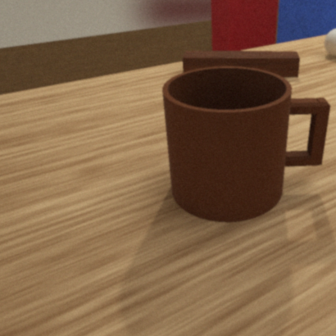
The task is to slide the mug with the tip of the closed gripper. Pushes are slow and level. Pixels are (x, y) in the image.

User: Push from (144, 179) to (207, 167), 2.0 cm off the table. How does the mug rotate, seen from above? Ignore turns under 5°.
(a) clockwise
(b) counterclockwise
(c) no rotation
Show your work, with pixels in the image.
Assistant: In the image, it goes mostly right.
The center of mass is at (234, 147). Projected to the push's height, it's at (234, 163).
The push's line passes through the center of mass.
Pushing right, through the center of mass, slides it with almost no turn.
Answer: c
